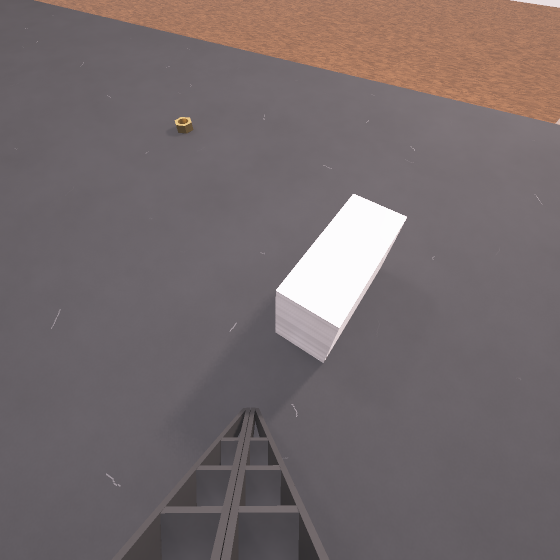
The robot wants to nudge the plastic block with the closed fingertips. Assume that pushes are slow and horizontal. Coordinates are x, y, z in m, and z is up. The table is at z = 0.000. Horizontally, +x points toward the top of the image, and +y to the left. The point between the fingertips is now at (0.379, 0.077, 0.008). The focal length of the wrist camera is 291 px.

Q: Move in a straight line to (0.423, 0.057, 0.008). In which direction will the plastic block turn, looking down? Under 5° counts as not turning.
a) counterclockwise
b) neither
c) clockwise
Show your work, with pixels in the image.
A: The push goes from (250, 413) to (294, 317).
In the image, it goes mostly up.
The center of mass is at (338, 277). Projected to the push's height, it's at (334, 290).
The push's line passes left of the center of mass.
Pushing up, left of the center of mass, turns it clockwise.
Answer: c
